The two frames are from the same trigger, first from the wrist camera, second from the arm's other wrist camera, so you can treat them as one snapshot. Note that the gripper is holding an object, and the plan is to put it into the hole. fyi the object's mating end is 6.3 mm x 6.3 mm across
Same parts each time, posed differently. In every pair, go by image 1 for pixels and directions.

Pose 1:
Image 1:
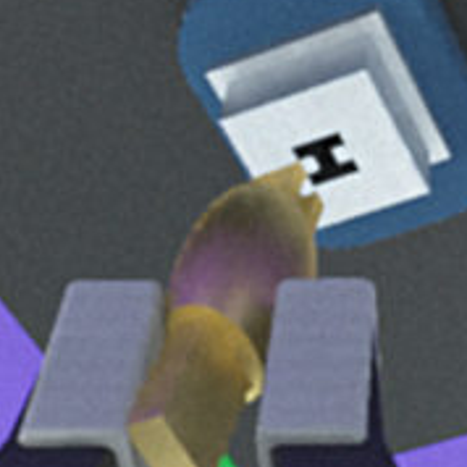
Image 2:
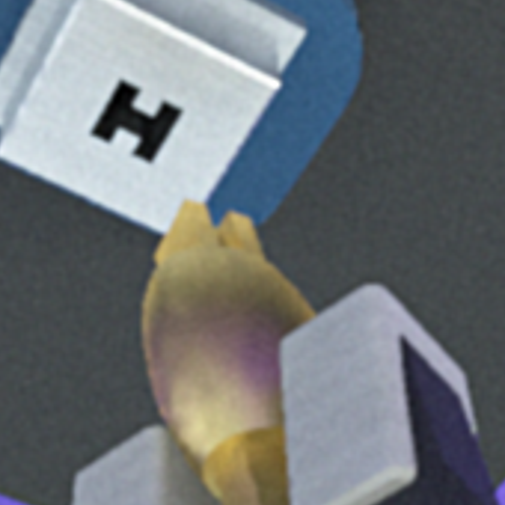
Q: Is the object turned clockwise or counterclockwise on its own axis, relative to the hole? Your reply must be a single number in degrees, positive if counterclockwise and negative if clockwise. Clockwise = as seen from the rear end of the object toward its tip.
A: 3

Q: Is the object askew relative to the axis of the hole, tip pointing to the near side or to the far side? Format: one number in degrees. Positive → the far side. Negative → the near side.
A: 6
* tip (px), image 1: x=289, y=190
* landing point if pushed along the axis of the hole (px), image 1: x=299, y=119

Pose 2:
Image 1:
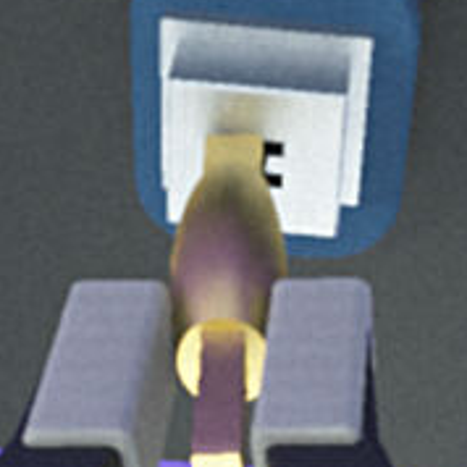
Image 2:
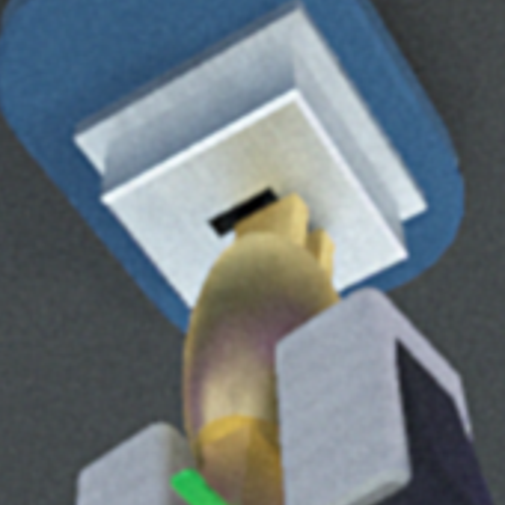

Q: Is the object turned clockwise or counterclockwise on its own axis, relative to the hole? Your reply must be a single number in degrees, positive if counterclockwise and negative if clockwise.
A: 4

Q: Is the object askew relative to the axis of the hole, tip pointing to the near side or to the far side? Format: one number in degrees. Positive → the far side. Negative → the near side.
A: -2
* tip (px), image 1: x=234, y=155
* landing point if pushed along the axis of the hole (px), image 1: x=235, y=152

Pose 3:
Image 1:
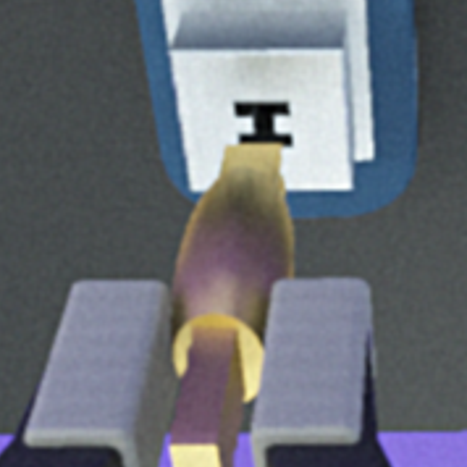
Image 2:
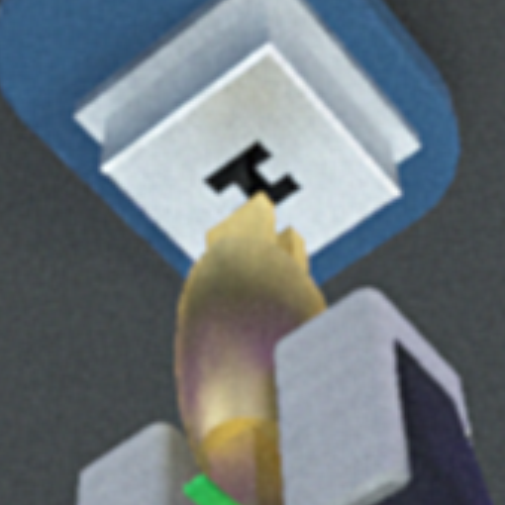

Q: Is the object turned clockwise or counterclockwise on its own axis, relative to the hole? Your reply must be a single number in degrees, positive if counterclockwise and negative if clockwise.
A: 0

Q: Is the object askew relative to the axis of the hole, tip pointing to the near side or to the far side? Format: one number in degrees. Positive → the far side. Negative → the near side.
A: 0
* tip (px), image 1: x=256, y=166
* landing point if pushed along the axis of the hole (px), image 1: x=263, y=124

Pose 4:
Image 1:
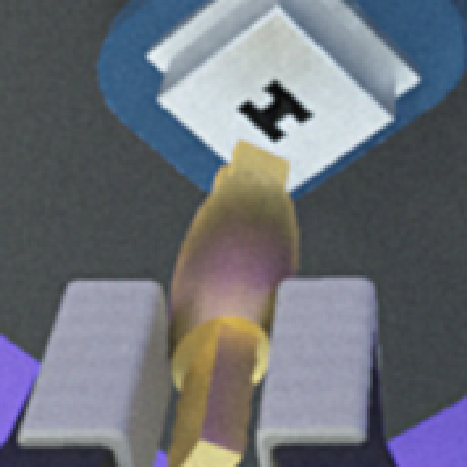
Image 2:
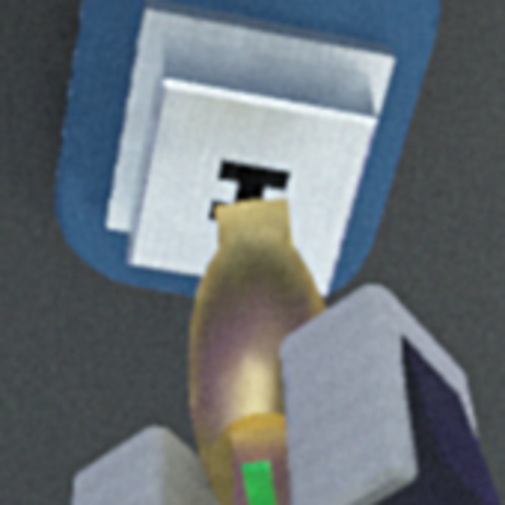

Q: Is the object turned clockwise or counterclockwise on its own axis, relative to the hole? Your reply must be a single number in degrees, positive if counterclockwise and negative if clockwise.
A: 20

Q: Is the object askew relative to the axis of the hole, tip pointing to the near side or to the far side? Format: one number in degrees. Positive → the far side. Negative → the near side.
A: 2
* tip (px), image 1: x=253, y=168
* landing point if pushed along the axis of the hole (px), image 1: x=262, y=121
